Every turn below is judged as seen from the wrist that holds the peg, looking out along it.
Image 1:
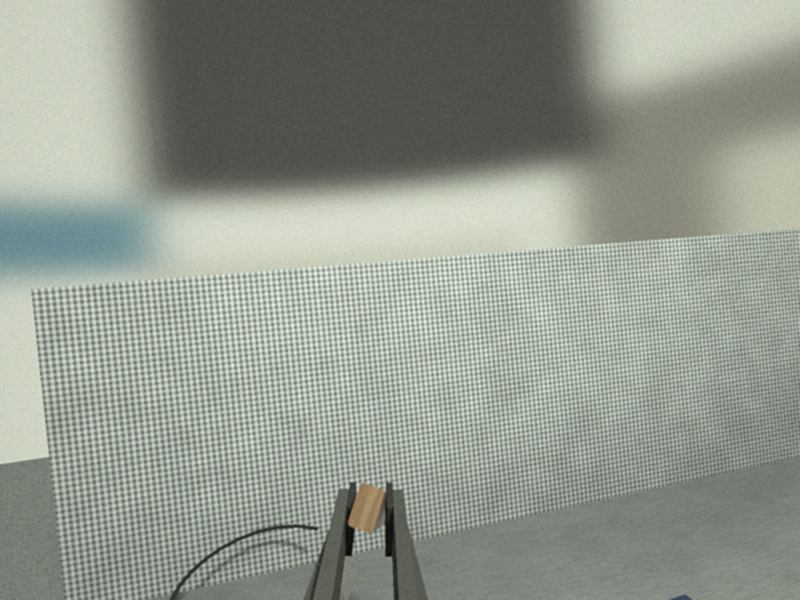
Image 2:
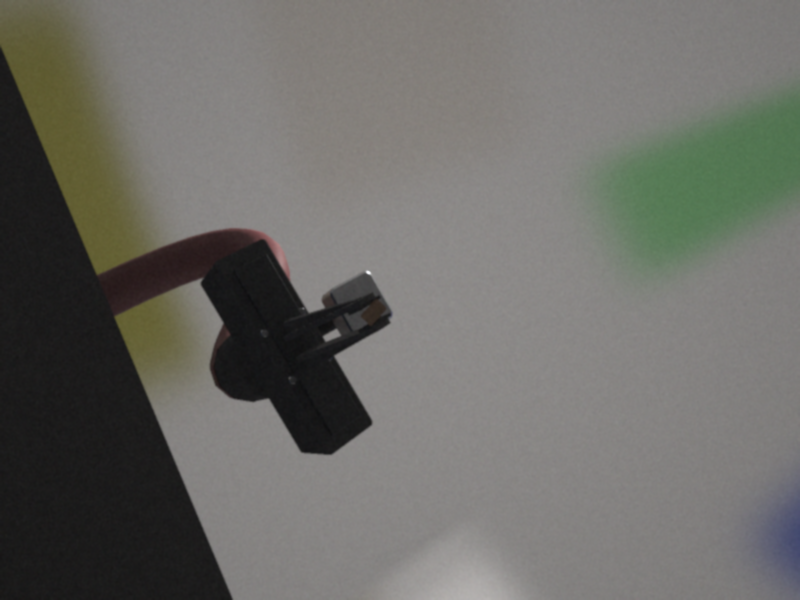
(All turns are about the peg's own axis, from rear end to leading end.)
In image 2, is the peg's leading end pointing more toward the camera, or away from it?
toward
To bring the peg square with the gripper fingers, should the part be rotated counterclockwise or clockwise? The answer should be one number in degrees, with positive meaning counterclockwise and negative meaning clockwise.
16.6
